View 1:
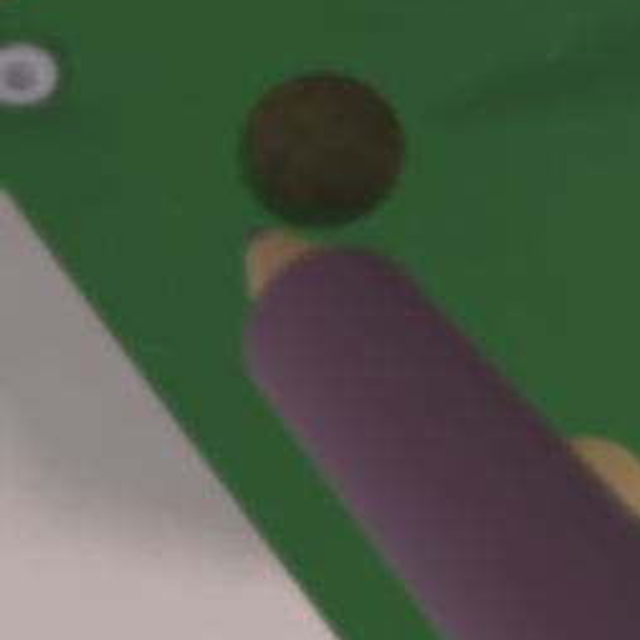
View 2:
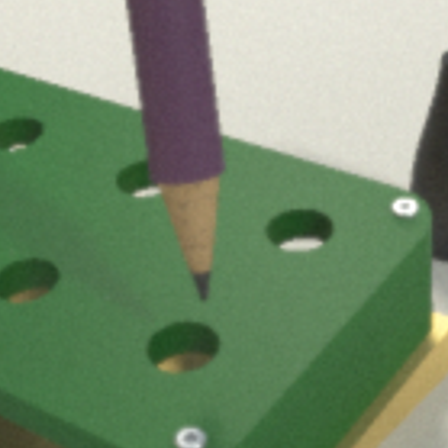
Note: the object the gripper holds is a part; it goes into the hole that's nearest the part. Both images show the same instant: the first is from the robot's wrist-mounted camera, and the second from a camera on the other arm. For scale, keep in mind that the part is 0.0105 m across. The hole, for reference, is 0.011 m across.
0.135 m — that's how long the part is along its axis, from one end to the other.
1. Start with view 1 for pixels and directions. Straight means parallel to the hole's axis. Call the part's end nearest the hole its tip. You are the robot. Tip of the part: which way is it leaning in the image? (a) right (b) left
b

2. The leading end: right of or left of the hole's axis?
Left

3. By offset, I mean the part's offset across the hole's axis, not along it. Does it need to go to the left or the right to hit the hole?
right

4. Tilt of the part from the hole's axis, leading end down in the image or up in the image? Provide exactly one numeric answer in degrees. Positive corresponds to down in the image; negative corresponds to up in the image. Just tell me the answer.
-6

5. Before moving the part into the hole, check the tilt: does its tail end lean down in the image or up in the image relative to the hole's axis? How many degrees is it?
6° down

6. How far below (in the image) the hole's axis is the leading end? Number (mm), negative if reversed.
3.2

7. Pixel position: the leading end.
(254,234)

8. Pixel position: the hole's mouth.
(321,150)

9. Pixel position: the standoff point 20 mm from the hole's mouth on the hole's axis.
(301,214)

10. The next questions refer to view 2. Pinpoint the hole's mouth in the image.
(183,346)

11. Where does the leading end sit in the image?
(204,299)

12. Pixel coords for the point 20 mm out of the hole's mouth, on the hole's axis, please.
(165,239)

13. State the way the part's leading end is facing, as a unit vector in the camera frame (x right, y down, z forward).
[0.14, 0.96, 0.26]

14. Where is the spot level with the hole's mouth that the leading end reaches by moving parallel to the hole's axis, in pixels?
(212,353)

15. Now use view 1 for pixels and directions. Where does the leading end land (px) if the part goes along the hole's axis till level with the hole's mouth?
(267,199)

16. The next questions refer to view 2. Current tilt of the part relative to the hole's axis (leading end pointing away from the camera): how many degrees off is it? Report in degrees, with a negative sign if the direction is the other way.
-19

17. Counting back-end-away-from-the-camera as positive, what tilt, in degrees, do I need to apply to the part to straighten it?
-19 degrees
